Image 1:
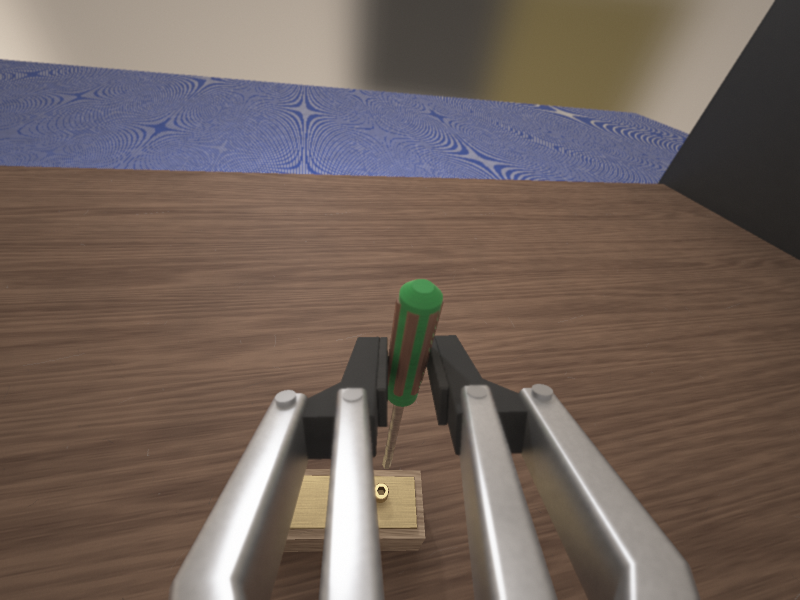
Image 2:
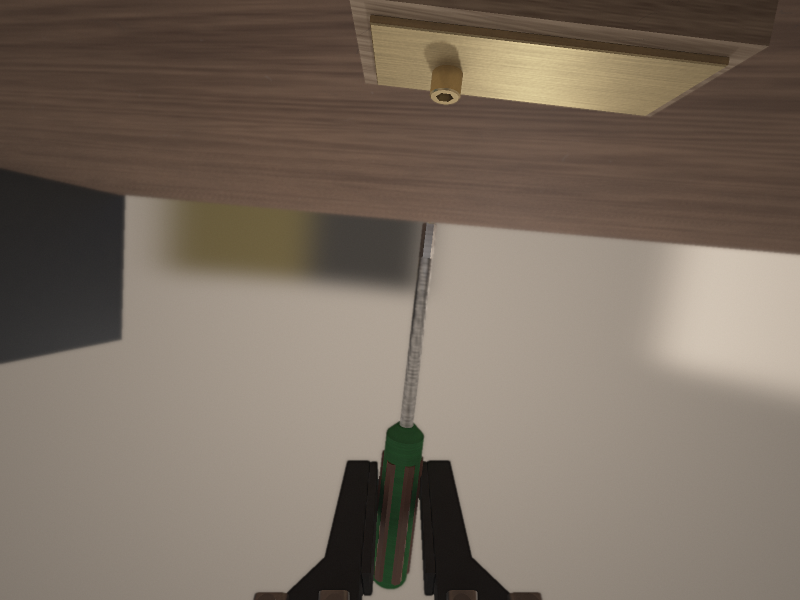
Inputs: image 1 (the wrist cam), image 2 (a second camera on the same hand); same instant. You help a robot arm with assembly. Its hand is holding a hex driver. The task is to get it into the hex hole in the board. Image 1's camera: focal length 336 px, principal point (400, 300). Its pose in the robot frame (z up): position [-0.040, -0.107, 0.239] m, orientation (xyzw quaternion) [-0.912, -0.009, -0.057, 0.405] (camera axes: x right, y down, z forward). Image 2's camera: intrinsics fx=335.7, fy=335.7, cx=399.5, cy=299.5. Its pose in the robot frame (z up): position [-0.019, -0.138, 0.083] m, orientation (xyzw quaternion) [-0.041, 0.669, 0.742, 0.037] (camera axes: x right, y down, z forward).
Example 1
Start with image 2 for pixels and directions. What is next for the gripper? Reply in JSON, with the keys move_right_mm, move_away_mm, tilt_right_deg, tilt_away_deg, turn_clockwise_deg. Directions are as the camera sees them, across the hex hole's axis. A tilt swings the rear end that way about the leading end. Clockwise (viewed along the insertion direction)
{"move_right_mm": 0.0, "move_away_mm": -0.1, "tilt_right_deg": 0, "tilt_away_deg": 0, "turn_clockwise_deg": 0}
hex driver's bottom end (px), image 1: (386, 465)
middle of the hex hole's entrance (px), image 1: (381, 490)
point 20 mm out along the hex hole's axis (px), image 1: (384, 476)
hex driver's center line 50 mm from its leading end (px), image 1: (397, 412)
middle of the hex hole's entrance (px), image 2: (444, 97)
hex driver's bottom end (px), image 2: (429, 223)
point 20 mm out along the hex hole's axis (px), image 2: (436, 171)
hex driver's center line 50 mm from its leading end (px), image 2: (410, 389)
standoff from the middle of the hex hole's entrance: 34.6 mm
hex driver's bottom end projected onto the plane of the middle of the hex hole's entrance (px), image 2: (444, 97)
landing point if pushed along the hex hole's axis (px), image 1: (381, 490)
